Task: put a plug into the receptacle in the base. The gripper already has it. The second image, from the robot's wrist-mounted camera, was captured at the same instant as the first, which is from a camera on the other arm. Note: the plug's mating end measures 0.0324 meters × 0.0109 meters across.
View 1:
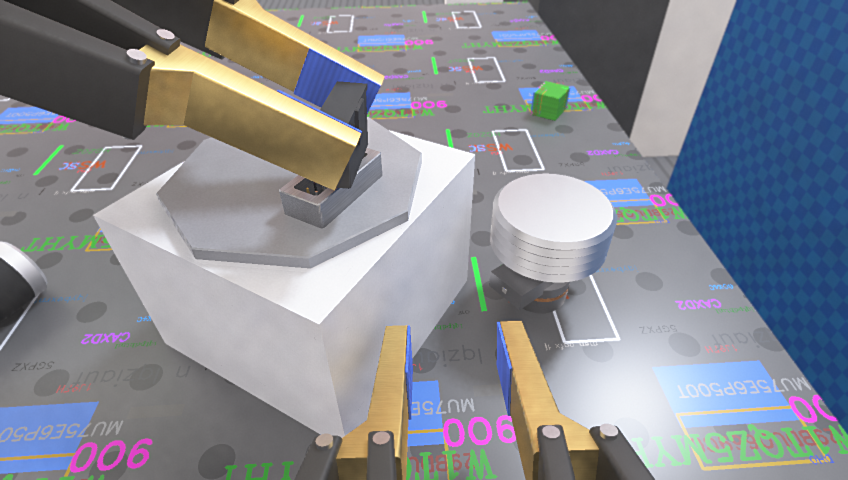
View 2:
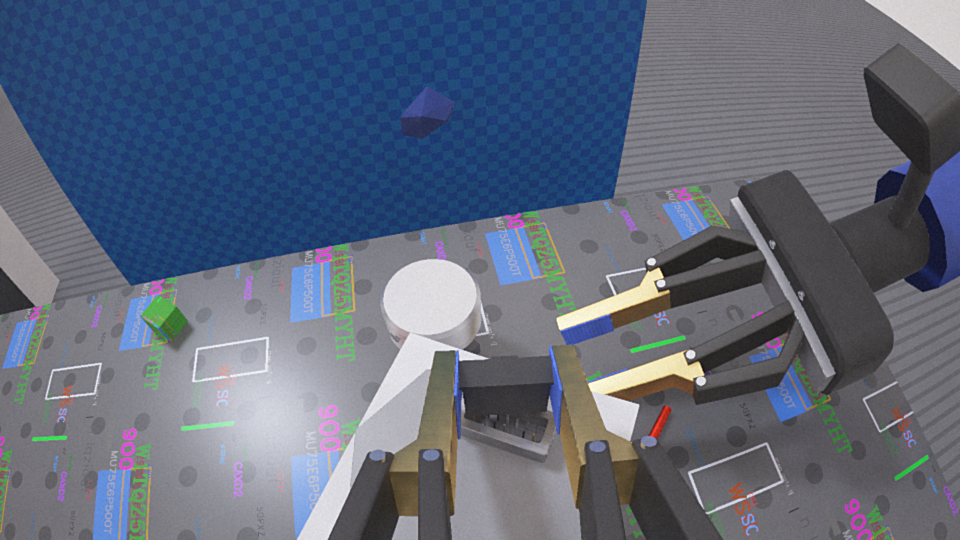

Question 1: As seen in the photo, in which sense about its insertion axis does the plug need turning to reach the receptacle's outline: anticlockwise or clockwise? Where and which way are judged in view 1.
clockwise
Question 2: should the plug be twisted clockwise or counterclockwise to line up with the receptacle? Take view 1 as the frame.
clockwise
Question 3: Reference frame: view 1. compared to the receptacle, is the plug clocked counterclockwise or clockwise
counterclockwise
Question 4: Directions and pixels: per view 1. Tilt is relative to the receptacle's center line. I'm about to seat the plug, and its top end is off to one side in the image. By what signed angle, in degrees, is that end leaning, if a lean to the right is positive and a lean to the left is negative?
3°
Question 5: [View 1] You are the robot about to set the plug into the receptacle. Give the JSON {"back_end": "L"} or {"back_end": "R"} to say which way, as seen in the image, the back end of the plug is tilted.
{"back_end": "R"}
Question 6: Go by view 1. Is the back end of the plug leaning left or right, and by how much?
Right, 3°
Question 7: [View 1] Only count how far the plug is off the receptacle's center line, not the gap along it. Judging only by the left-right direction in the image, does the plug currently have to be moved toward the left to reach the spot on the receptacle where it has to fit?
Yes
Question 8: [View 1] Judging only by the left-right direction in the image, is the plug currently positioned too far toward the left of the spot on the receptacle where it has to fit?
No
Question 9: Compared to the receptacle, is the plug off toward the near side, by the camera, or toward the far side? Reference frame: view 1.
Toward the near side, 2.0 mm.
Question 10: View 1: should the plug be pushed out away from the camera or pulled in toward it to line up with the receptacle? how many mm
pushed out away from the camera, 2.0 mm
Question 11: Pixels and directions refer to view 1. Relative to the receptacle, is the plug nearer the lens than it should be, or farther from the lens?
Nearer
